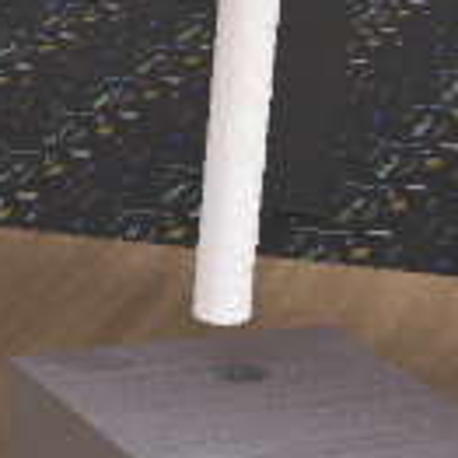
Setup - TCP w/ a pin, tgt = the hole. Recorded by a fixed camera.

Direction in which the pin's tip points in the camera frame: [-0.02, 0.85, 0.52]
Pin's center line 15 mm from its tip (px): (236, 145)
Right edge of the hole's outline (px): (267, 375)

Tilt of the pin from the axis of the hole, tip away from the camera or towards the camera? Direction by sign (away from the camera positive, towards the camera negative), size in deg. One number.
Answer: 4

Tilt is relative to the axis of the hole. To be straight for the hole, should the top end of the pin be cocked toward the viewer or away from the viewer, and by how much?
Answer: Away from the viewer, 4°
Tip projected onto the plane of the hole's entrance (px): (216, 389)
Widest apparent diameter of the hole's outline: 58 px
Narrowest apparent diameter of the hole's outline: 18 px
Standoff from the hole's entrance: 6.9 mm
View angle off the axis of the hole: 72°

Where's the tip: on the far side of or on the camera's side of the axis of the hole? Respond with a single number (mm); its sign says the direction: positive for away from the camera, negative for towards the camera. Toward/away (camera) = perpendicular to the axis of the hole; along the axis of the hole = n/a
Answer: -4.6

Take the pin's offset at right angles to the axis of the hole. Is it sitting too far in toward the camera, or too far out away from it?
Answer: Too far in toward the camera
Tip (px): (220, 313)
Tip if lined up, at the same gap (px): (243, 298)
